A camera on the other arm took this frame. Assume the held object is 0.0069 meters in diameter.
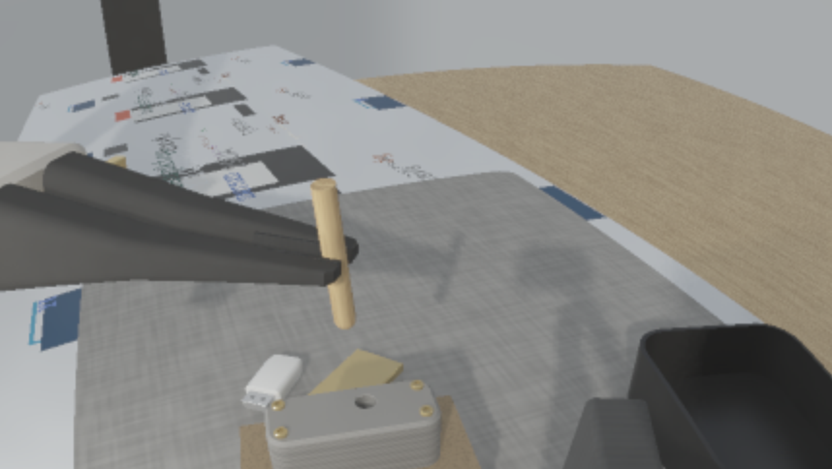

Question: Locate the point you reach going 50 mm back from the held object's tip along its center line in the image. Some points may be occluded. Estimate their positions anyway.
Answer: x=323, y=187

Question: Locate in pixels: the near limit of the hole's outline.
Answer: x=366, y=408

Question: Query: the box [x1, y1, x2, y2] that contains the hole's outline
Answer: [355, 394, 376, 408]

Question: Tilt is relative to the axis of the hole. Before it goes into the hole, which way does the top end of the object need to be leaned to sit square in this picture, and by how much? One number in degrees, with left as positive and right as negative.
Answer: -3°

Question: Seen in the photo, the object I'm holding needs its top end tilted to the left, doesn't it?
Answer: No

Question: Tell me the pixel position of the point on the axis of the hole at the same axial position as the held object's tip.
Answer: x=359, y=310

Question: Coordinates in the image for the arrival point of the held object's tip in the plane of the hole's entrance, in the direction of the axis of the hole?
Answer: x=354, y=418

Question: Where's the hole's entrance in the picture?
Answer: x=365, y=401

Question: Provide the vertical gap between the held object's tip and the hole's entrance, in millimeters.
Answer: 37.7 mm

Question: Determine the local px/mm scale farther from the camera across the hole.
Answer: 1.8

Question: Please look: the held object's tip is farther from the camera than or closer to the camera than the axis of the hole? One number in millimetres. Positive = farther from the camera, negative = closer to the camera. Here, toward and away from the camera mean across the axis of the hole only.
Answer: -8.7

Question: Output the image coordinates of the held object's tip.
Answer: x=346, y=326

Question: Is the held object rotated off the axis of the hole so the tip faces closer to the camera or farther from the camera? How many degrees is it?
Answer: Farther, 9°

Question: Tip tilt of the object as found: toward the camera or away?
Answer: As found, the tip is tilted 9° away from the camera.

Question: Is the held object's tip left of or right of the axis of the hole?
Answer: Left

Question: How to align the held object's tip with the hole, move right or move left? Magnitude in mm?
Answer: Right, 4.4 mm
